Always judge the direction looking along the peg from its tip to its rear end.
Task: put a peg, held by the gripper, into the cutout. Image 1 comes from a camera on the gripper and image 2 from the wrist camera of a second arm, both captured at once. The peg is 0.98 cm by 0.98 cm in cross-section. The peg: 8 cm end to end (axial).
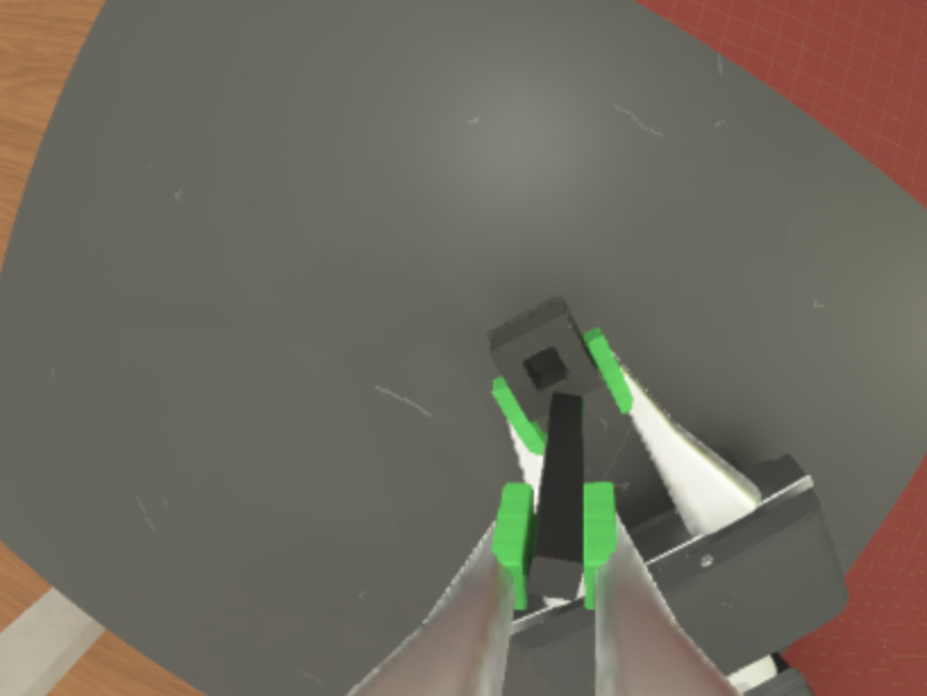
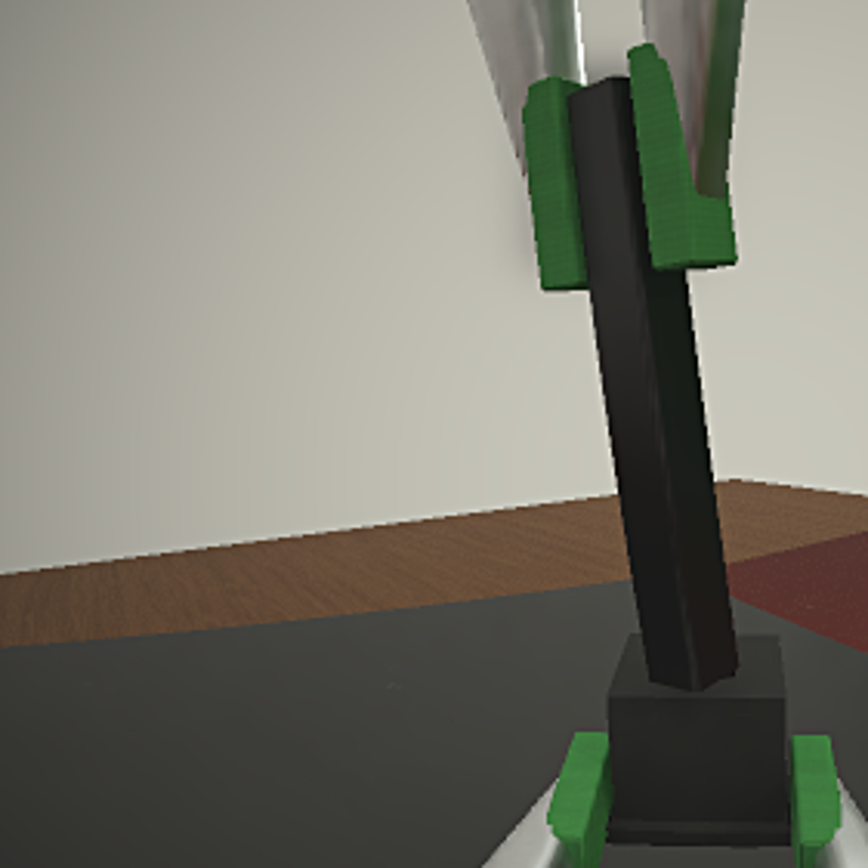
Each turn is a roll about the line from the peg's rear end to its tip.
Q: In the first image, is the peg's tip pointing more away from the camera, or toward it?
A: away
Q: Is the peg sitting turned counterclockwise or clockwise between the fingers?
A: counterclockwise
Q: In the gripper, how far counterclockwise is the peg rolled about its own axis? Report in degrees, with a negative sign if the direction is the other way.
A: 12.4
